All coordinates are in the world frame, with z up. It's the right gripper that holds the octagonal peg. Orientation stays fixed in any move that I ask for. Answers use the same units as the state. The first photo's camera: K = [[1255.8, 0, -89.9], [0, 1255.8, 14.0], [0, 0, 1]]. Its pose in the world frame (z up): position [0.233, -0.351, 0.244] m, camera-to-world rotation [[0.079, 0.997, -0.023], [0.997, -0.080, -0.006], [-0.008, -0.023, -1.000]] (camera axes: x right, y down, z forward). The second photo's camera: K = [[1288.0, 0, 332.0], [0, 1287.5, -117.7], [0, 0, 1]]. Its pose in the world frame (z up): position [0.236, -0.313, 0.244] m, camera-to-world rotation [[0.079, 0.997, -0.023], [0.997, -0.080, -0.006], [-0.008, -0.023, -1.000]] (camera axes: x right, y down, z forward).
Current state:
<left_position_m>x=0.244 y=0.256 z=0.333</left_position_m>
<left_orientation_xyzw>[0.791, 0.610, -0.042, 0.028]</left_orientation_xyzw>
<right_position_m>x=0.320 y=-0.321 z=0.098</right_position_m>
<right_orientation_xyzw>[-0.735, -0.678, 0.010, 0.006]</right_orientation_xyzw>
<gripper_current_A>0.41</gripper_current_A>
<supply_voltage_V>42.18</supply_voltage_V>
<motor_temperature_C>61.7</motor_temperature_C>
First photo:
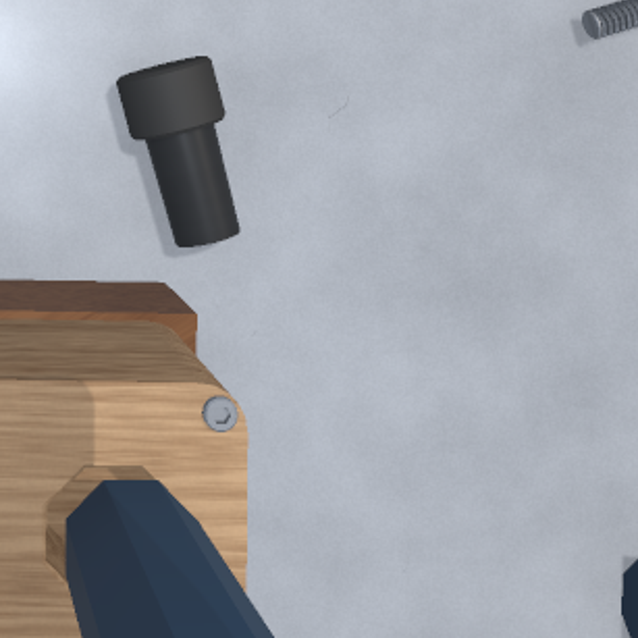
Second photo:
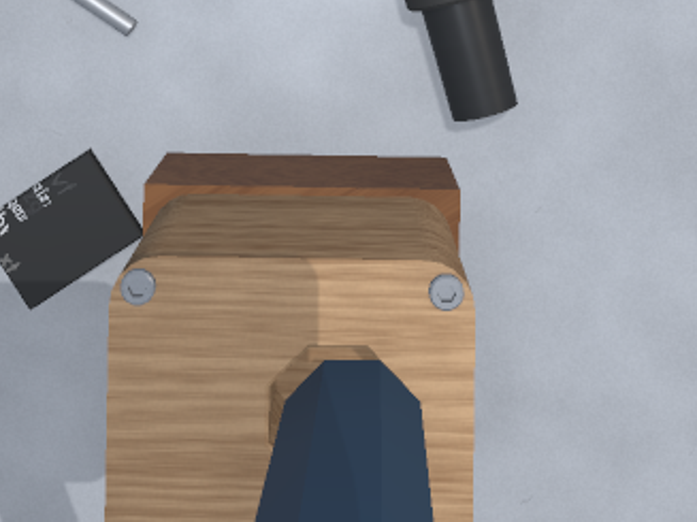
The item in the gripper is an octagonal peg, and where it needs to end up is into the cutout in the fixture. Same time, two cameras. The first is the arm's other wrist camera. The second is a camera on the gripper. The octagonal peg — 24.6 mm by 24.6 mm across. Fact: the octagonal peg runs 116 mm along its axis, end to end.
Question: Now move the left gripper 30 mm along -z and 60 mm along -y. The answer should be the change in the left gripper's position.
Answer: x=0.000 y=-0.060 z=-0.030

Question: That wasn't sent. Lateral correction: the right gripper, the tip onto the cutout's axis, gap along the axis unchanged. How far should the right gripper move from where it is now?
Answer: x=-0.001 y=-0.003 z=0.000
